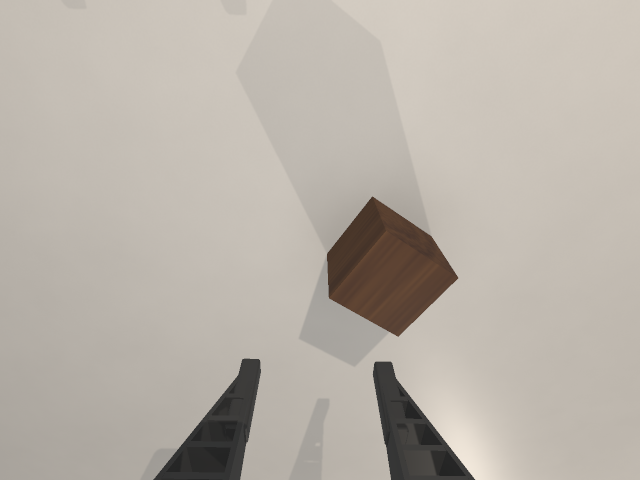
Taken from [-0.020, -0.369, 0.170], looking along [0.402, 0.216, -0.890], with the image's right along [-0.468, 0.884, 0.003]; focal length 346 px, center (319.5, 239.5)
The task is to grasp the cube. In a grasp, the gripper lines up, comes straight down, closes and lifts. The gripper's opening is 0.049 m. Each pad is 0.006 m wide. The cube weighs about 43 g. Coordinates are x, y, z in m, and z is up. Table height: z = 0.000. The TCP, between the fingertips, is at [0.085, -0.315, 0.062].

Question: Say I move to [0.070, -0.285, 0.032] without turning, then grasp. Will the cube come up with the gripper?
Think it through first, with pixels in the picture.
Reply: Open fingertips: [334, 321] and [430, 323]
Their height above the table: 0.032 m
Way in: clear.
The fingers overlap it by 0.009 m from their tips.
They only catch its edge, so the first finger pushes it aside.
Answer: No.

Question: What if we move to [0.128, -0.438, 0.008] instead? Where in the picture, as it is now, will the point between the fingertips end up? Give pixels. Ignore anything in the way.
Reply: [80, 264]

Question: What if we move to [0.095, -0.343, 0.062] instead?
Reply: [247, 358]

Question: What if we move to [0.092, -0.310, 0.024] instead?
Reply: [318, 323]

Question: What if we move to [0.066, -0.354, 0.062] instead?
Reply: [249, 300]

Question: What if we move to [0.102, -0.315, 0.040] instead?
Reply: [301, 354]

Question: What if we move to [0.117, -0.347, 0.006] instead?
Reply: [244, 309]

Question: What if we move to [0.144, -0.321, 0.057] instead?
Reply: [253, 429]
